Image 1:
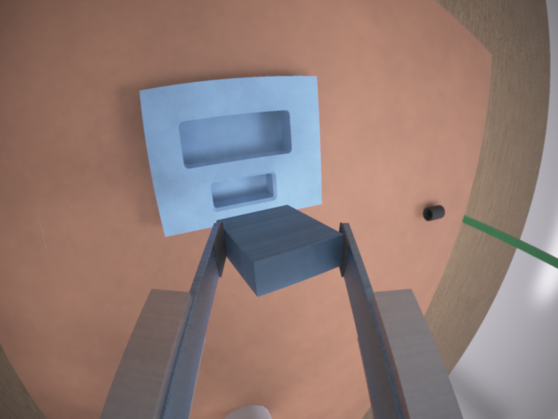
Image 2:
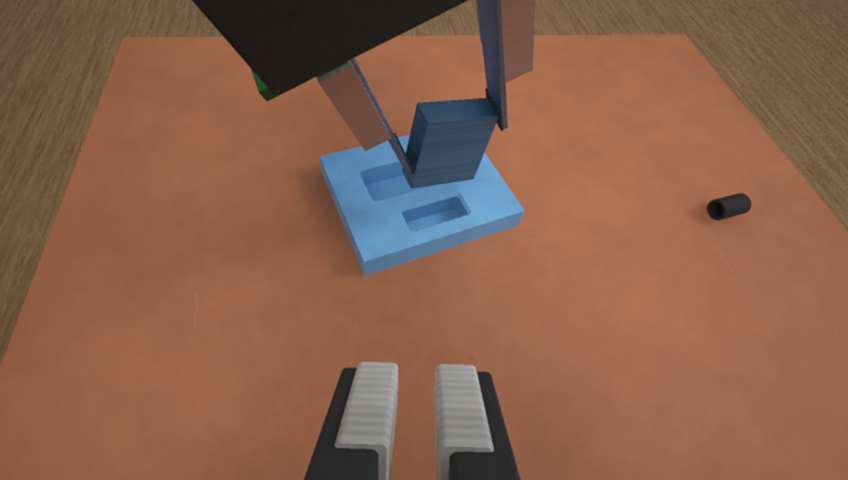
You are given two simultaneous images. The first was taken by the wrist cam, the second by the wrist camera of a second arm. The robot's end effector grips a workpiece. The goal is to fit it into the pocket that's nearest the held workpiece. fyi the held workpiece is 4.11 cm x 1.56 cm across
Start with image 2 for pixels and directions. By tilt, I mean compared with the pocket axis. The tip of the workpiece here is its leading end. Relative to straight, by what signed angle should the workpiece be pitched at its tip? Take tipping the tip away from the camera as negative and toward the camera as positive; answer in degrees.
-4.5°
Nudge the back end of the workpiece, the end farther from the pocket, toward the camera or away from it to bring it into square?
Toward the camera
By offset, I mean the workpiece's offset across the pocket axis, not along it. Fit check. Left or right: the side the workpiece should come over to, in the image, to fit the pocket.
Right
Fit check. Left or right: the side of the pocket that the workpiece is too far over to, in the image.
Left
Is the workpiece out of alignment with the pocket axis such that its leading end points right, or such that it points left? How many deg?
left, 6.0 deg
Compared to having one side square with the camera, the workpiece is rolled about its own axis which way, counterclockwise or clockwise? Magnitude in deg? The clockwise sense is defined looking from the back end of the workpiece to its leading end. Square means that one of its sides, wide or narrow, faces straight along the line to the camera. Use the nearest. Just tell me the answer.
counterclockwise, 35.4 deg
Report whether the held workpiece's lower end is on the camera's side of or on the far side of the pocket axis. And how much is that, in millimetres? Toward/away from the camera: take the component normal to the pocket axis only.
camera's side, 8 mm
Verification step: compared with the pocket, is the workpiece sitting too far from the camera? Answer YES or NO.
NO
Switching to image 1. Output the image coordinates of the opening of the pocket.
(243, 191)
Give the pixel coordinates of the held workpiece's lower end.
(254, 225)
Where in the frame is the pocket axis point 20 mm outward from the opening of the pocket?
(252, 199)
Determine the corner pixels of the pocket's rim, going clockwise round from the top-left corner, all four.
(210, 184), (273, 173), (274, 197), (214, 209)
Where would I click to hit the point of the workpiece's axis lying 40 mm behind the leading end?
(295, 258)
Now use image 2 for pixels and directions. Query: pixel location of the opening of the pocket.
(435, 211)
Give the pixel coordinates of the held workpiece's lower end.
(438, 174)
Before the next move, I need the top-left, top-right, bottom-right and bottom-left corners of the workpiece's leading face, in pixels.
(401, 169), (463, 161), (474, 179), (410, 189)
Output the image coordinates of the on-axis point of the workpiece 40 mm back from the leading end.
(455, 119)
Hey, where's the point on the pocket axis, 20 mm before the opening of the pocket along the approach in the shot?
(438, 192)
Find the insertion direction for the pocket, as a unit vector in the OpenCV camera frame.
[-0.09, 0.56, 0.82]
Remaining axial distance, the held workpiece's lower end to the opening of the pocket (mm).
45 mm
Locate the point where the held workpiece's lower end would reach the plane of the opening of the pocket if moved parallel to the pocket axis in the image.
(430, 220)
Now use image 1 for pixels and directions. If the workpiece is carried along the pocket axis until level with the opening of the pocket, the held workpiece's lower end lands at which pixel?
(236, 201)
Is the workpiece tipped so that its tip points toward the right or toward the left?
Its tip points toward the left.
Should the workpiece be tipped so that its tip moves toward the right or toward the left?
Its tip should move toward the right.
